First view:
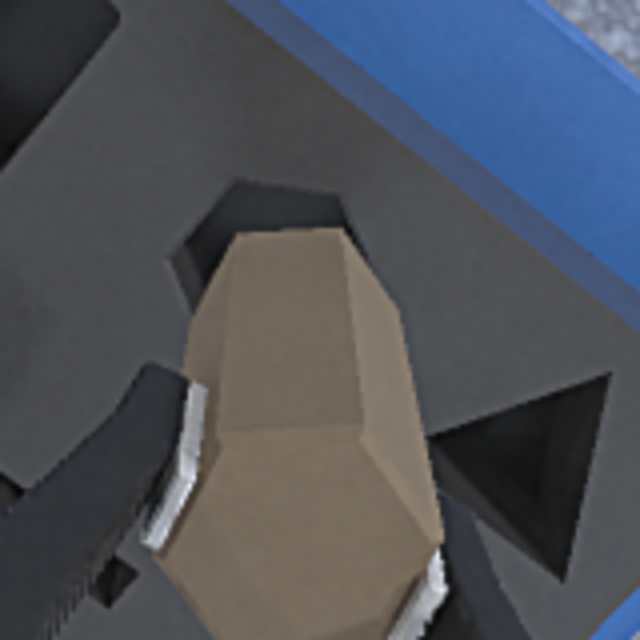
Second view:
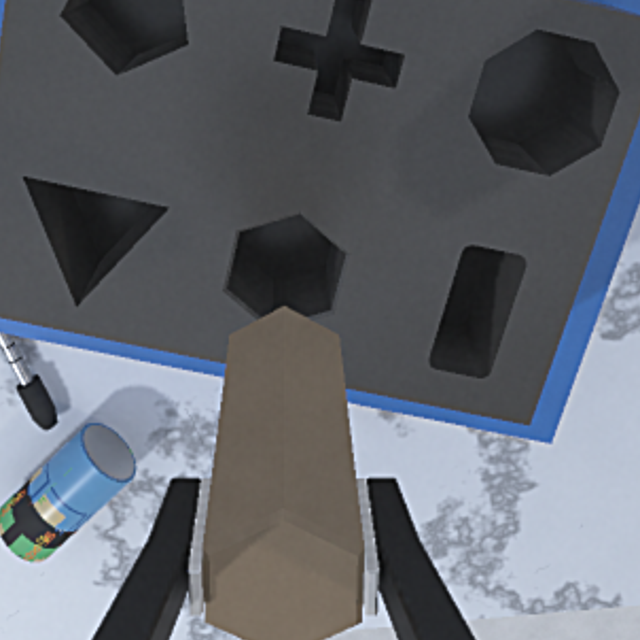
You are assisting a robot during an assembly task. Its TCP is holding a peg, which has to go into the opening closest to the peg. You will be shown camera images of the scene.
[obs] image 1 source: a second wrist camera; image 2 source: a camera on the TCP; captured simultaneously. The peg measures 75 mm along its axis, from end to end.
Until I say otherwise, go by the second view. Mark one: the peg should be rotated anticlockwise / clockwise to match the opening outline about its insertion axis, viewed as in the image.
clockwise

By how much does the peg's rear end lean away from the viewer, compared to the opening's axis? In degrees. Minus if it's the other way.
1

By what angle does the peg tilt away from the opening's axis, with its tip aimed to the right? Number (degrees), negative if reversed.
0

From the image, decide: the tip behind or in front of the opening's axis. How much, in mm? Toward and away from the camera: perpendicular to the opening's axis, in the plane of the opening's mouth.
7.3 mm behind

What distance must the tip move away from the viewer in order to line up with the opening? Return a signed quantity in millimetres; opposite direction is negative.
-7.3
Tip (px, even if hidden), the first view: (294, 314)
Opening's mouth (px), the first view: (272, 277)
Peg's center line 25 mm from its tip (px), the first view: (295, 376)
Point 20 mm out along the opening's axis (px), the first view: (270, 317)
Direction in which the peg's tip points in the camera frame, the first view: [-0.01, -0.24, 0.97]
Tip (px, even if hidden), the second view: (284, 360)
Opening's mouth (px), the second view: (286, 273)
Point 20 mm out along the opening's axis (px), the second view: (286, 303)
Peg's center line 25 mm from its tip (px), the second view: (284, 418)
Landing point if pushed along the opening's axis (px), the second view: (284, 296)
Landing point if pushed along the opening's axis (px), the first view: (294, 241)
